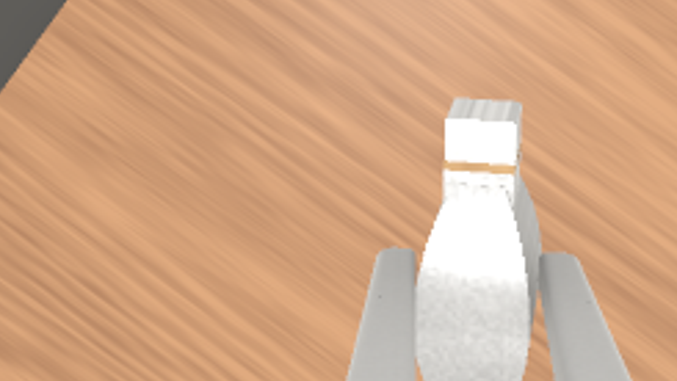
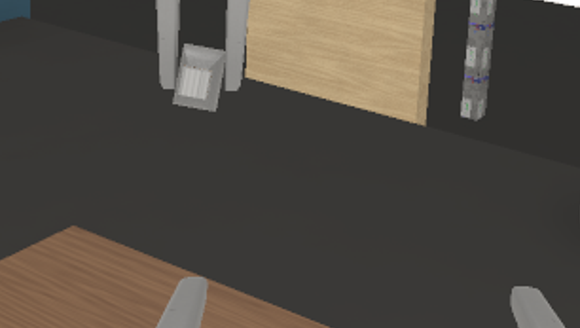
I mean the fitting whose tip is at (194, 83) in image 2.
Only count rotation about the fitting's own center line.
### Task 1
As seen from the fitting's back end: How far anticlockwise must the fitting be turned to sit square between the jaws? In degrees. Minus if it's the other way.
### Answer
-9
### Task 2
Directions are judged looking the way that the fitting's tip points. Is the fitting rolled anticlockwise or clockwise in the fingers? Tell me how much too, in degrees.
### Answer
Anticlockwise, 9°
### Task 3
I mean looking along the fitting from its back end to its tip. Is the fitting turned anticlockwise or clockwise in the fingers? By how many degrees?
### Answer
Anticlockwise, 9°
